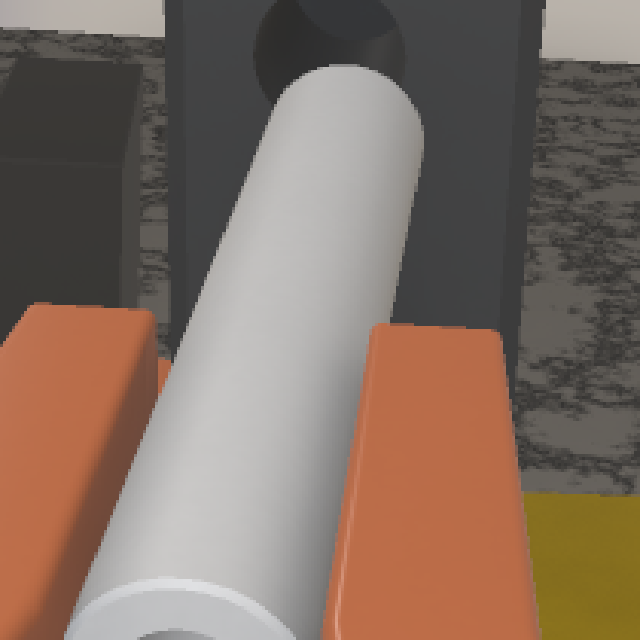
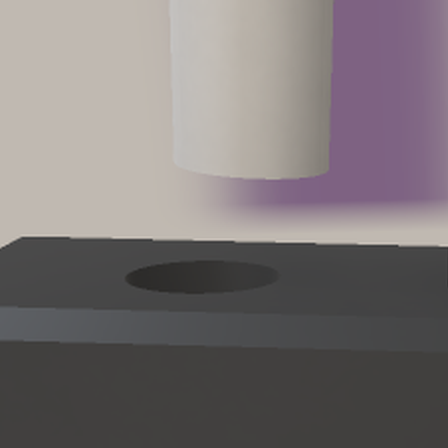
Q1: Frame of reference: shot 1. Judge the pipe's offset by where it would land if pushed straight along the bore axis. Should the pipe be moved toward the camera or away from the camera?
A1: toward the camera

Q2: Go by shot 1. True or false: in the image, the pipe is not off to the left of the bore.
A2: True

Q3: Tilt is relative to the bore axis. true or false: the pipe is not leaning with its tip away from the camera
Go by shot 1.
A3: true
